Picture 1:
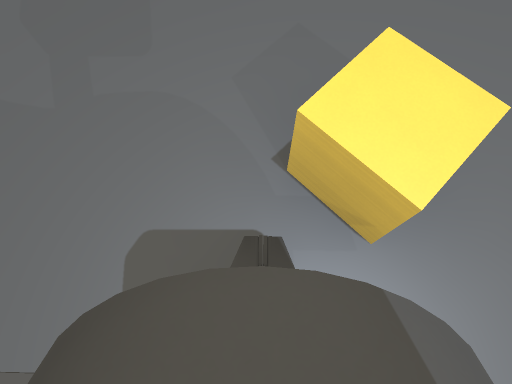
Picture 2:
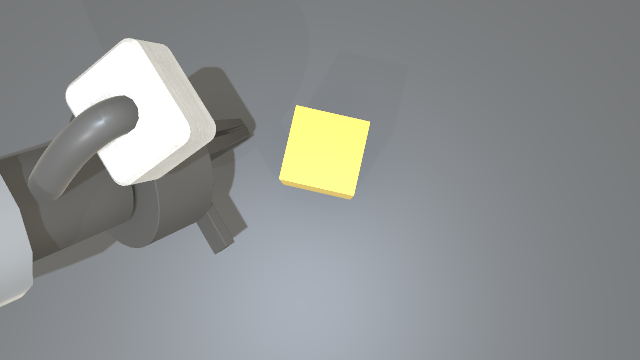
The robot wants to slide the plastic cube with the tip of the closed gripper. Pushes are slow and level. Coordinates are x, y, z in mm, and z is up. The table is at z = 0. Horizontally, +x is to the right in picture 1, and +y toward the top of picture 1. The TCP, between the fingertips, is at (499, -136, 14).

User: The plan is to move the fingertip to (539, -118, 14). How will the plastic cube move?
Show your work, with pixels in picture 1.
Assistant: The push goes from (262, 242) to (383, 187).
In picture 1, it goes mostly right.
The center of mass is at (379, 144). Projected to the push's height, it's at (373, 153).
The push's line passes below the center of mass.
Pushing right, below the center of mass, turns it counterclockwise.
Answer: It slides, and turns counterclockwise by about 30° (seen from above).

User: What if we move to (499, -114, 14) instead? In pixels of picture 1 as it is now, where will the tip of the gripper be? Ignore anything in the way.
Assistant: (262, 176)
